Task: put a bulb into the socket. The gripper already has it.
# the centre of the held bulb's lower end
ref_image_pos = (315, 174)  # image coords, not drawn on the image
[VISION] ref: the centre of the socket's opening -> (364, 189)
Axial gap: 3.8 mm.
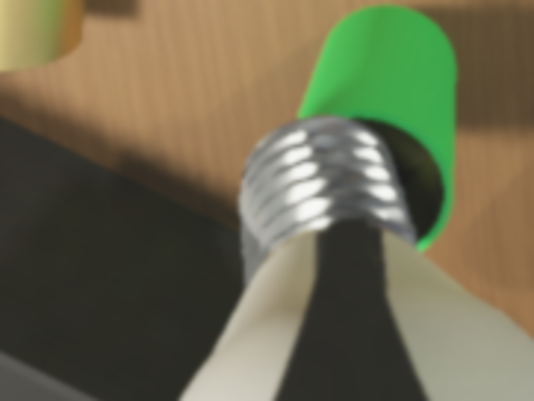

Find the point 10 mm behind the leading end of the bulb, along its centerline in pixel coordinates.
(323, 217)
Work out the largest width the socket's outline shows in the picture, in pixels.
161 px
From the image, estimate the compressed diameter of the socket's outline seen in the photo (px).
138 px
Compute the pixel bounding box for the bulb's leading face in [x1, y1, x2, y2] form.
[245, 116, 384, 230]
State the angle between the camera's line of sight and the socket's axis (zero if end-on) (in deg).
35°
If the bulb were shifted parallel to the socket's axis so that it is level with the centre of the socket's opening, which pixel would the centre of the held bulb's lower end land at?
(319, 162)
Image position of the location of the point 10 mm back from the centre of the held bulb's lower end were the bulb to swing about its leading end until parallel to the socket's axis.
(305, 211)
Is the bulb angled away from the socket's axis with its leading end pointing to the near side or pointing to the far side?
Near side
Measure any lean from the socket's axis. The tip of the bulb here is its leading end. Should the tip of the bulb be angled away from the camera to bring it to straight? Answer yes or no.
yes
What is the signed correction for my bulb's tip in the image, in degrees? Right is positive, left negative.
18°
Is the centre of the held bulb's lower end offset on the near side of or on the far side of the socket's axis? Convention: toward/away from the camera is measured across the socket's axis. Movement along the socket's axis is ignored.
Near side
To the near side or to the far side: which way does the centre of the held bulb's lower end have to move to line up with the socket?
Far side
